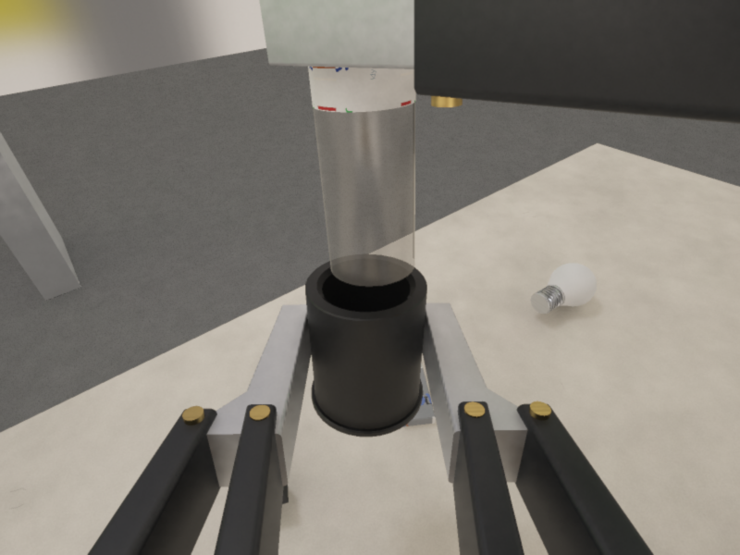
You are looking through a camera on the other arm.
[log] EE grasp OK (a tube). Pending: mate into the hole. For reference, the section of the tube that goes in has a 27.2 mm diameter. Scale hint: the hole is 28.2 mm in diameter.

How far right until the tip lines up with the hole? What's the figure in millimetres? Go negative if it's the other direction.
-2
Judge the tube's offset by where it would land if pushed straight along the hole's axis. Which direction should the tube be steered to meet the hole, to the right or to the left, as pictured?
It should be steered to the left.
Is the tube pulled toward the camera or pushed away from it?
pushed
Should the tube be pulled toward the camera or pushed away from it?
pulled
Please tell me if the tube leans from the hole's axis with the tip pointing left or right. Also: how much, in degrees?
3° right
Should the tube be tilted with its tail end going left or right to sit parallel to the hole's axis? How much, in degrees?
3° right
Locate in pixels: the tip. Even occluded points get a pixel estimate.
(372,266)
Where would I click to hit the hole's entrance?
(366,282)
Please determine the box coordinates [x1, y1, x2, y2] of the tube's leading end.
[335, 249, 410, 286]
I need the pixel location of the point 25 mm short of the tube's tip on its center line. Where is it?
(368,192)
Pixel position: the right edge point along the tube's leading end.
(410,264)
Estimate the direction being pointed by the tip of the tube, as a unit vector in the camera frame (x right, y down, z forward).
[0.05, 0.86, 0.51]
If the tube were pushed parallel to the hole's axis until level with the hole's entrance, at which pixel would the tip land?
(372,274)
